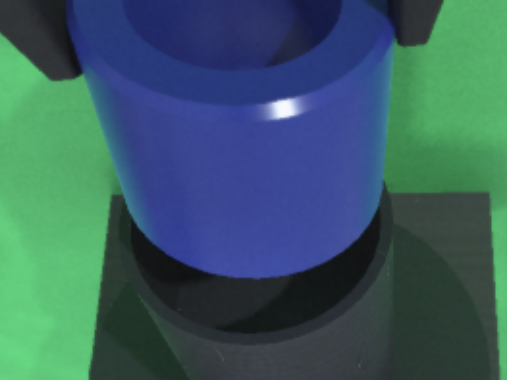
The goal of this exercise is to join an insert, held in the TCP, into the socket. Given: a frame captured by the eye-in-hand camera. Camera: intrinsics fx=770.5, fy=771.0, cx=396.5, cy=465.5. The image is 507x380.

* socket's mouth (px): (256, 221)
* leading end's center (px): (254, 174)
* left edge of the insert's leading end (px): (123, 193)
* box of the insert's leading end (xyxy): [123, 83, 382, 277]
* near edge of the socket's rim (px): (284, 329)
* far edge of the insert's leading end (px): (229, 84)
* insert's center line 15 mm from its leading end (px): (241, 57)
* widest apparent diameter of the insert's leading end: 259 px
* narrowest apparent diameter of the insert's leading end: 194 px
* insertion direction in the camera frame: [-0.01, 0.31, 0.95]
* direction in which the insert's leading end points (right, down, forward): [-0.08, 0.41, 0.91]
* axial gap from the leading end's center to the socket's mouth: 8.7 mm
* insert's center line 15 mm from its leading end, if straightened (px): (228, 70)
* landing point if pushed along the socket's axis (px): (266, 220)
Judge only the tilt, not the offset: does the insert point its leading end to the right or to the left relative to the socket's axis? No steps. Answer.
left
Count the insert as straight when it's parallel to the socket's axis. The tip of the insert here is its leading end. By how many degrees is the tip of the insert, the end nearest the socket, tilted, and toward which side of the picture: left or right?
6° to the left
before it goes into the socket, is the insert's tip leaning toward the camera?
yes
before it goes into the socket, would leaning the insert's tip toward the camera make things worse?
yes
